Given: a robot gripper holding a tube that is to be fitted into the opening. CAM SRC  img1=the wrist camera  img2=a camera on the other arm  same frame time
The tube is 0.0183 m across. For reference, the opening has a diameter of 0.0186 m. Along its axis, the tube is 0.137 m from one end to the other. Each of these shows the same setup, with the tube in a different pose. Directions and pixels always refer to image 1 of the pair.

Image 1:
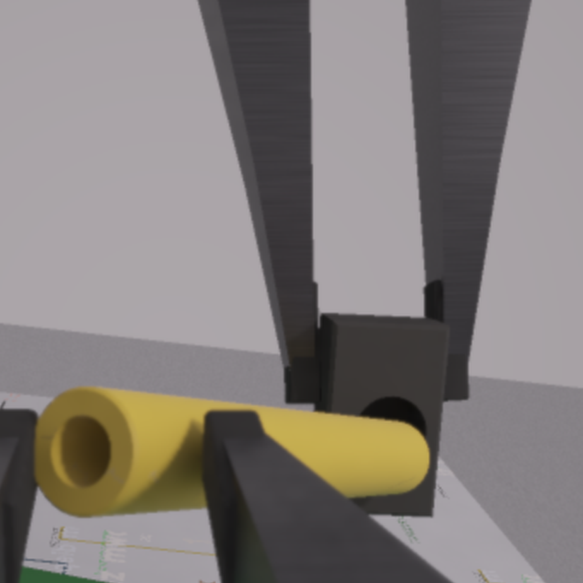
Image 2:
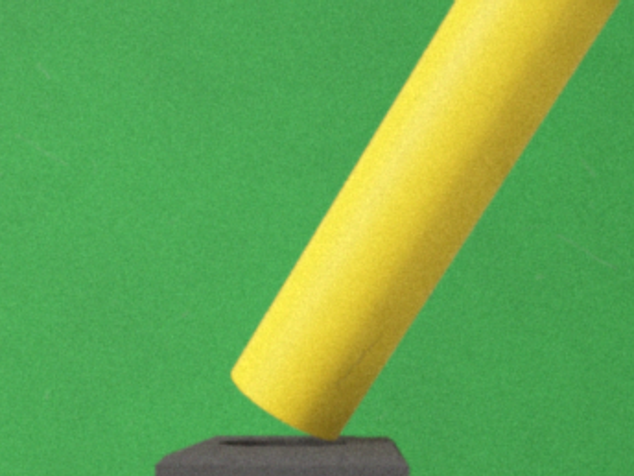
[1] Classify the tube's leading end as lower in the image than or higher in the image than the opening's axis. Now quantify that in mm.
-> Lower, 5.5 mm
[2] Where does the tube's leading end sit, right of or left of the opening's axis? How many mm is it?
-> Left, 0.3 mm
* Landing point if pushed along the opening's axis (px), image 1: (388, 452)

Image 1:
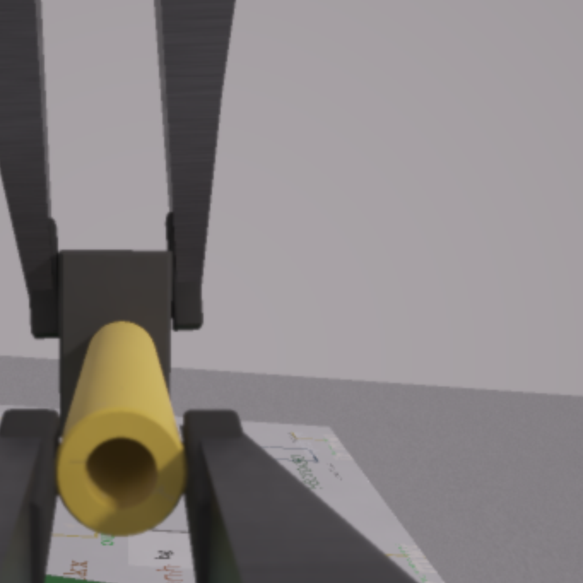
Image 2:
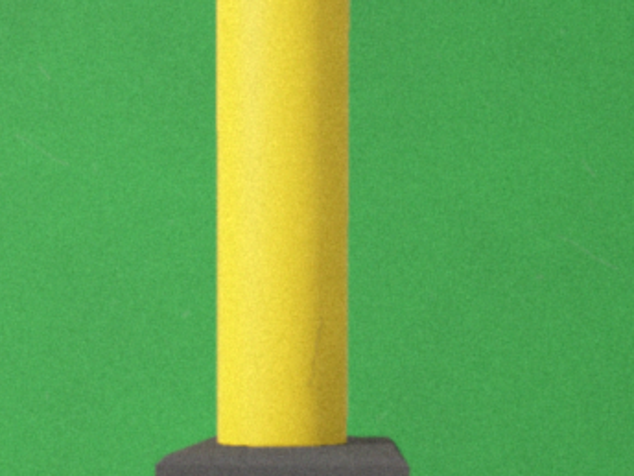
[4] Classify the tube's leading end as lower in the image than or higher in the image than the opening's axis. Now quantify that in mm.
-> 0.0 mm
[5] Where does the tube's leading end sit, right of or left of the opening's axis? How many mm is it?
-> 0.0 mm
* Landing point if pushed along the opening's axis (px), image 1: (121, 355)

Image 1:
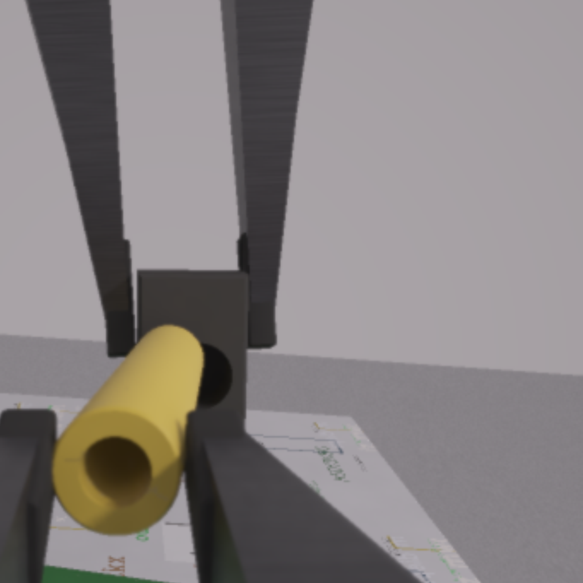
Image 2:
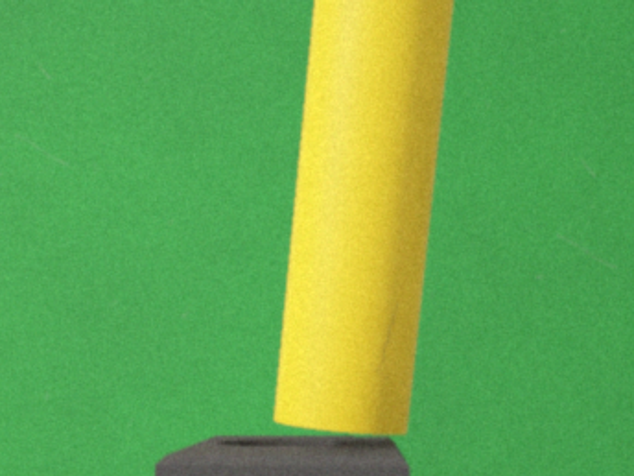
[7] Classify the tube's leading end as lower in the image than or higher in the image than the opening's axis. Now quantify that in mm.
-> Higher, 5.2 mm
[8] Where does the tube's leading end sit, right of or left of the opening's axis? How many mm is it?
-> Left, 8.2 mm
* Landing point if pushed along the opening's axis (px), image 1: (168, 358)

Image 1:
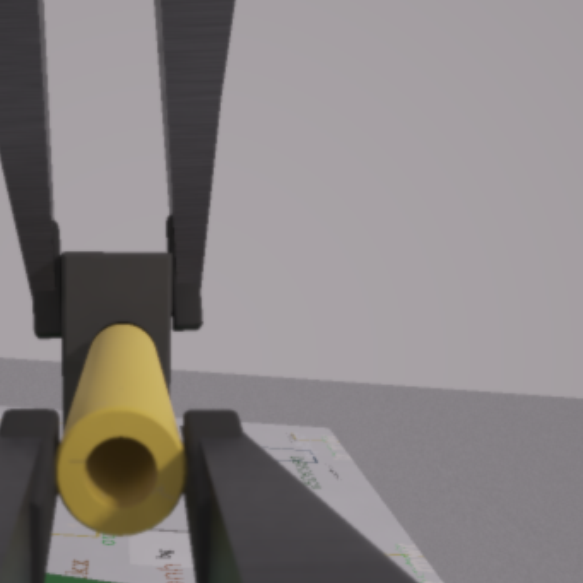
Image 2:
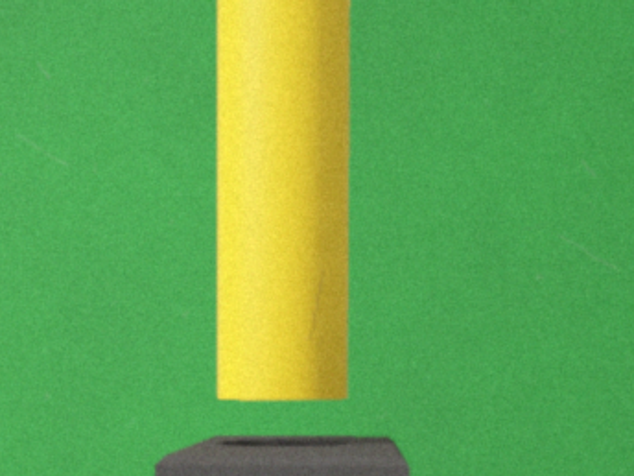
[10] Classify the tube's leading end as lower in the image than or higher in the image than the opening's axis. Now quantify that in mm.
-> Lower, 0.1 mm
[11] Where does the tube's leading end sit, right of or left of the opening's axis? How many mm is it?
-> 0.0 mm
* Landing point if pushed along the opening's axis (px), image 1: (122, 355)

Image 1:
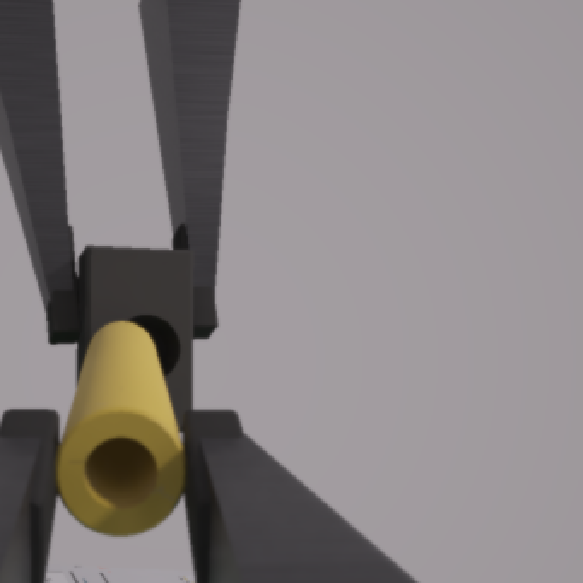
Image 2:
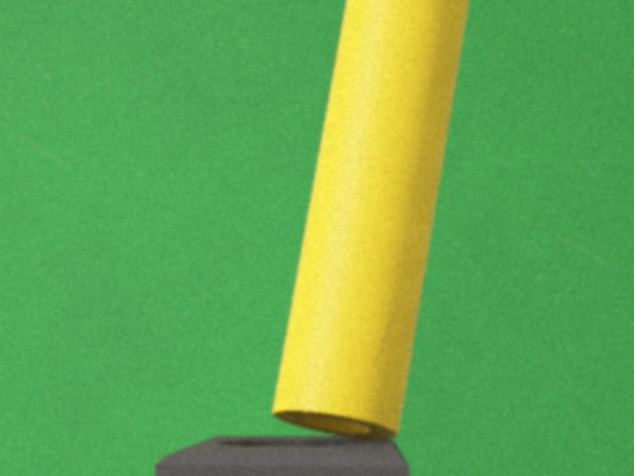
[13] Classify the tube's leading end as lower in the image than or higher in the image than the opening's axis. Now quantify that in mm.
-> Lower, 2.3 mm
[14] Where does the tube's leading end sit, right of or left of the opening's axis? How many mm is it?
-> Left, 7.4 mm
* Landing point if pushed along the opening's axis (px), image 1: (120, 356)
